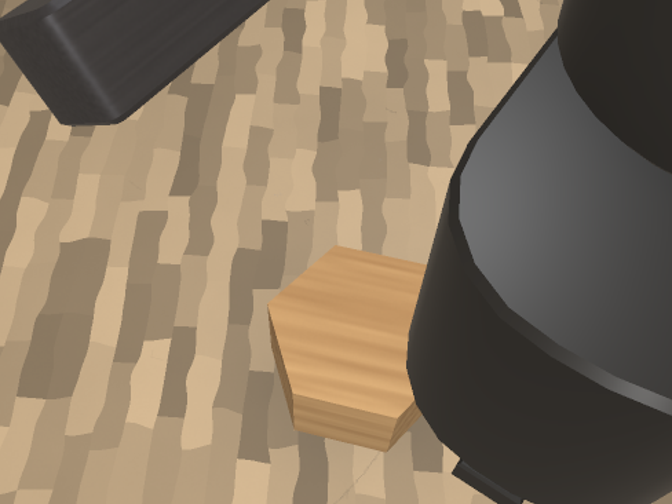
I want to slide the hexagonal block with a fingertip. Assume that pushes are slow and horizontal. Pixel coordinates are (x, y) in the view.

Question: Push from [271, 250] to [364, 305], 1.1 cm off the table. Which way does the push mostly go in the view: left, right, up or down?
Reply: right

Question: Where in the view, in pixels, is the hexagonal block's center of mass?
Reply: [360, 348]

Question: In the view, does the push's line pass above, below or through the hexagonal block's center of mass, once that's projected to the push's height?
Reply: Above it

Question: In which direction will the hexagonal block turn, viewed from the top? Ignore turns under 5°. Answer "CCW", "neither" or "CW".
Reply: CW
